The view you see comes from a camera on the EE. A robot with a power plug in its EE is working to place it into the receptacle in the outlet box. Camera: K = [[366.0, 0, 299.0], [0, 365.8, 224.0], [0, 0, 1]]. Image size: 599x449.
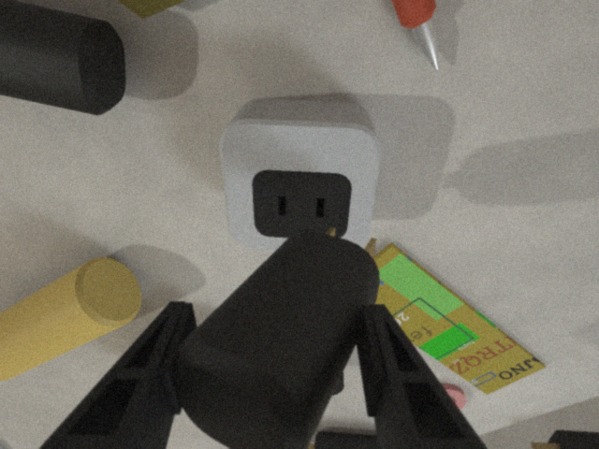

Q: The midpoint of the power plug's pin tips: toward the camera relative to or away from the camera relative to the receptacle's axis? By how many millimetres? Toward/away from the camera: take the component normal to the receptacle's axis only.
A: 3.6 mm away
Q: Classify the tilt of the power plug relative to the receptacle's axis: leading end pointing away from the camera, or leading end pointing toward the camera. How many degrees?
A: 5° away
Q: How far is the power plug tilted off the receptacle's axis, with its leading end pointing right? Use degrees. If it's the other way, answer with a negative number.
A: 22
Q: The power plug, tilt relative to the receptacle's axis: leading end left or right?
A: Right
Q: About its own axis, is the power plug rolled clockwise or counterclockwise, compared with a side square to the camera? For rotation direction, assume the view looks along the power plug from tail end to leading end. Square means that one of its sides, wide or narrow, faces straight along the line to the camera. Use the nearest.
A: Counterclockwise
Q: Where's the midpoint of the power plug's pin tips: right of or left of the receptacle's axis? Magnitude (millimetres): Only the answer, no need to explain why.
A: 16.3 mm right
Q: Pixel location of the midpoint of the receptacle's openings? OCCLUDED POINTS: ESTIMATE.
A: (301, 207)
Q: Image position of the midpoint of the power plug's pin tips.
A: (352, 240)
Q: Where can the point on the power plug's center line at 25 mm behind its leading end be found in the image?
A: (318, 288)
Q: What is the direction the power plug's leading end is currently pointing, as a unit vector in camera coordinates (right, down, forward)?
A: [0.44, -0.43, 0.79]
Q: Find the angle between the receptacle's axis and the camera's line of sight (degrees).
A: 31
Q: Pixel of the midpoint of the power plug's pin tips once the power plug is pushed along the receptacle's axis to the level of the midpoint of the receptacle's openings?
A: (350, 217)
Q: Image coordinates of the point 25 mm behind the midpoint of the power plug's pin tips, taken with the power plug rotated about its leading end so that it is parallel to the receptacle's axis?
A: (358, 300)
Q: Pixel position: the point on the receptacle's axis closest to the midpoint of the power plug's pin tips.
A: (298, 230)
